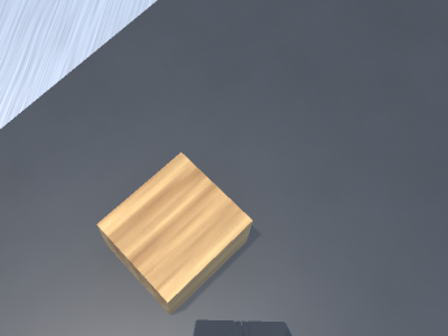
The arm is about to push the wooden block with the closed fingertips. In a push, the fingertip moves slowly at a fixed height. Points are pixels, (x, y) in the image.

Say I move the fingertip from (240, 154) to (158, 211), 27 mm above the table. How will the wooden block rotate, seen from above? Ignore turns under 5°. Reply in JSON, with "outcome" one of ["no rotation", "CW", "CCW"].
{"outcome": "CCW"}
